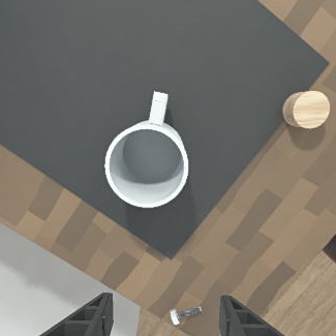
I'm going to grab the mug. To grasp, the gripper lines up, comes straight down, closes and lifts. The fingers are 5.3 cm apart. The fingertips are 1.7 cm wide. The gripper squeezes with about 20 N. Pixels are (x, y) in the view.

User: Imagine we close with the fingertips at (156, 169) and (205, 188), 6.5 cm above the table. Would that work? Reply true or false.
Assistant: true
